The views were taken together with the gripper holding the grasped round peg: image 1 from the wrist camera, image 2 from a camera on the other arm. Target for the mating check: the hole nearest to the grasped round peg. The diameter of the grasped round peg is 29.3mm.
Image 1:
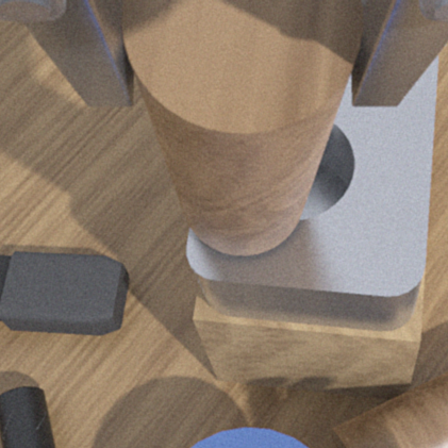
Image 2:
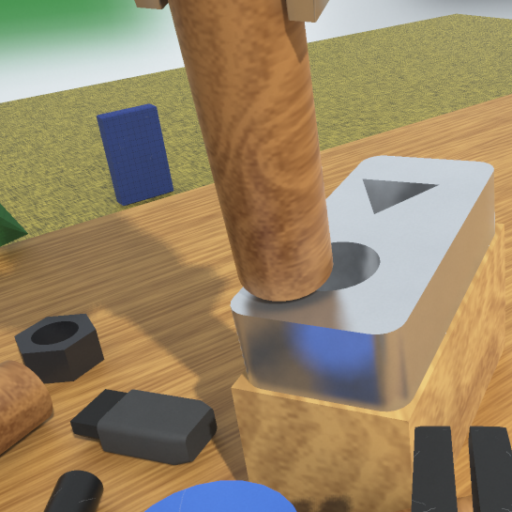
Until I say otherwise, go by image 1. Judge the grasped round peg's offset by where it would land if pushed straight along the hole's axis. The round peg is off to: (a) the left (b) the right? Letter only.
a
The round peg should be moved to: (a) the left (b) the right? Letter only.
b
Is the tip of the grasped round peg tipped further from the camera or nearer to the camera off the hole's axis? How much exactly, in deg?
further, 13.9 deg
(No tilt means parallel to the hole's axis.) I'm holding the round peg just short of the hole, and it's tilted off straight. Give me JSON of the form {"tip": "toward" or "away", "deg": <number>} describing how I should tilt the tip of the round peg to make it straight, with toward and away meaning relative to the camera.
{"tip": "toward", "deg": 13.9}
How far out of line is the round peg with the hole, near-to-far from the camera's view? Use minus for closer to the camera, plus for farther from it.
-8.0 mm
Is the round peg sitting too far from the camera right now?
No
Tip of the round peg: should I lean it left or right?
Right.
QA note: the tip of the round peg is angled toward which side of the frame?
Left
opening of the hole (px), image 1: (292, 164)
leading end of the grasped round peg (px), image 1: (242, 194)
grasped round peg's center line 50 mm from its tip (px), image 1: (242, 131)
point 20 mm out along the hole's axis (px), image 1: (287, 122)
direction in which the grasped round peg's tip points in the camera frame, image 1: [0.00, 0.15, 0.99]
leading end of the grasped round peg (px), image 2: (285, 265)
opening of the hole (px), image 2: (333, 265)
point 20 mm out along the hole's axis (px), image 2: (324, 209)
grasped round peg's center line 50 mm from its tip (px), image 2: (260, 129)
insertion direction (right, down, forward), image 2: [0.08, 0.85, 0.52]
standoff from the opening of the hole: 5.4 mm
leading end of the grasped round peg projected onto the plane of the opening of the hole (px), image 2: (288, 280)
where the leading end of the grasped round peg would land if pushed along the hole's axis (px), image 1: (245, 203)
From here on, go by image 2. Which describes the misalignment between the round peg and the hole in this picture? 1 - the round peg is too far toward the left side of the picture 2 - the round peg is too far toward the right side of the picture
1
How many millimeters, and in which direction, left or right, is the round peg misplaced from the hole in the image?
14.7 mm, left
